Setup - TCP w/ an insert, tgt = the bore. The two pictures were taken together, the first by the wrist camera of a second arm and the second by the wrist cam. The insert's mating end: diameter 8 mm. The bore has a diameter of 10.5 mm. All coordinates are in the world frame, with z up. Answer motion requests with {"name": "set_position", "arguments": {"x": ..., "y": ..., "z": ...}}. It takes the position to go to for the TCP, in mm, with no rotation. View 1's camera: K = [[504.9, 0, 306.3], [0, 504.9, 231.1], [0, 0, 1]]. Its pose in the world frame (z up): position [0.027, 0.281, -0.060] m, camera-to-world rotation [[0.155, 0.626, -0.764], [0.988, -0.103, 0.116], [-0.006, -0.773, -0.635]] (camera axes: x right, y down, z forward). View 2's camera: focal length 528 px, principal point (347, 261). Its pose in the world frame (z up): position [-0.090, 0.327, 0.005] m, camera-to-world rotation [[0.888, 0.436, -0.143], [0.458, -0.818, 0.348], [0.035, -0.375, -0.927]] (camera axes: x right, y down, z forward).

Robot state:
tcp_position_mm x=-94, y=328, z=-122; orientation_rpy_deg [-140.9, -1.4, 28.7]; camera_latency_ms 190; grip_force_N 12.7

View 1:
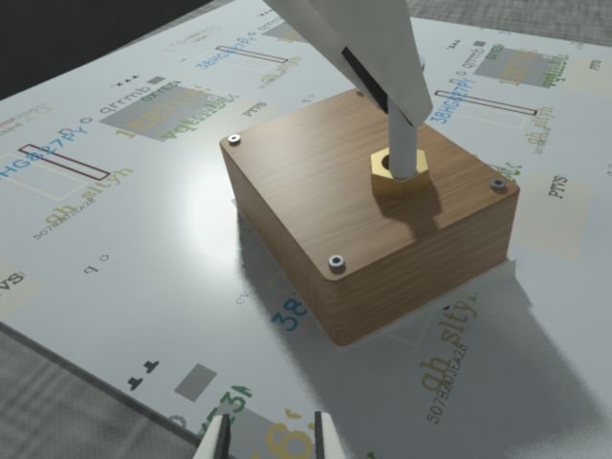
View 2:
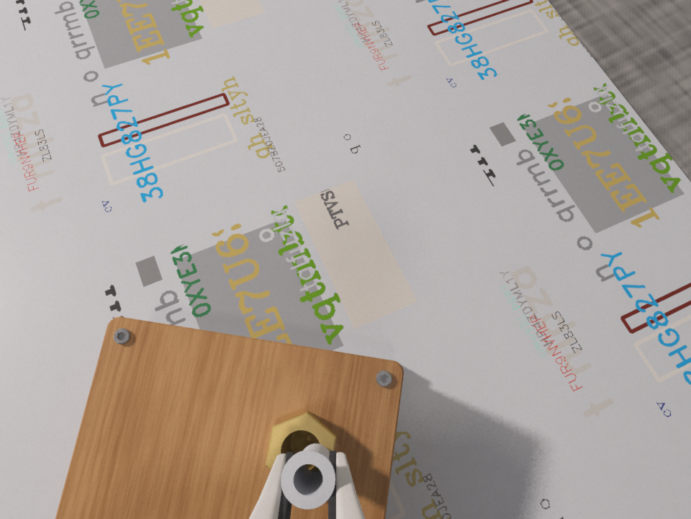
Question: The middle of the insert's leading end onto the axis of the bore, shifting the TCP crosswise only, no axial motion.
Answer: {"name": "set_position", "arguments": {"x": -98, "y": 328, "z": -122}}
